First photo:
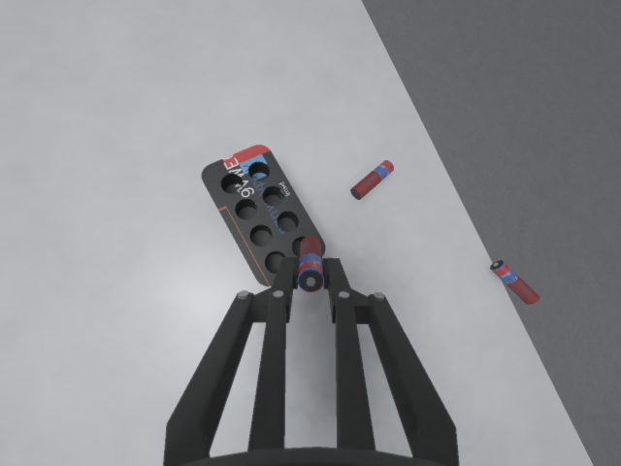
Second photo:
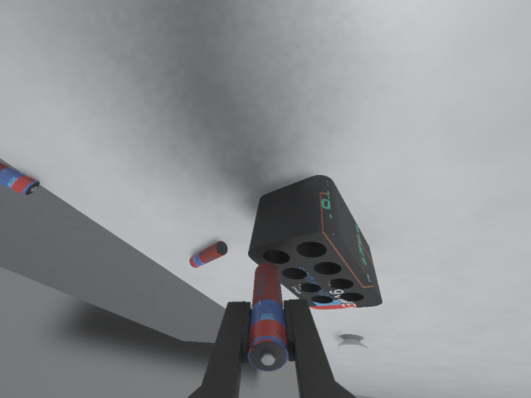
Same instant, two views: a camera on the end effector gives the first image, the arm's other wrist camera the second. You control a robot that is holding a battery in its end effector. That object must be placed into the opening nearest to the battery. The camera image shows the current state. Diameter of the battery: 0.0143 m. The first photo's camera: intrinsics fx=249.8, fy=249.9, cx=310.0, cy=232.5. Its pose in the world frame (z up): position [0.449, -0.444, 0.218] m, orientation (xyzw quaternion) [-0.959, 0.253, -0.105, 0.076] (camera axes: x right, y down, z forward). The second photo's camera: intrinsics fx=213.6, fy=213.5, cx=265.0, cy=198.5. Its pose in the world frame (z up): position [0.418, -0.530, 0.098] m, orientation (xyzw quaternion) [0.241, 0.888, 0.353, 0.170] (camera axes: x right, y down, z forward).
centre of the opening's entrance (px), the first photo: (302, 247)
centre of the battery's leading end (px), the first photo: (310, 245)
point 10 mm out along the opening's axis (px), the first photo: (304, 245)
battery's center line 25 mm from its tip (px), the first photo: (310, 260)
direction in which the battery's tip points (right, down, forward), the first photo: [0.00, -0.33, 0.94]
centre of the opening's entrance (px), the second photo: (276, 257)
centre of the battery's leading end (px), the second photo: (267, 273)
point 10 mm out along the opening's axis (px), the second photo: (274, 272)
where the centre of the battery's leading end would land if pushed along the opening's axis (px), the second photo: (269, 256)
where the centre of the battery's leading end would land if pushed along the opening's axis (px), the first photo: (308, 247)

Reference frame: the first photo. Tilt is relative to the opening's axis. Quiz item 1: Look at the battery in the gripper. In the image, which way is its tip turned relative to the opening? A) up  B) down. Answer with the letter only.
A
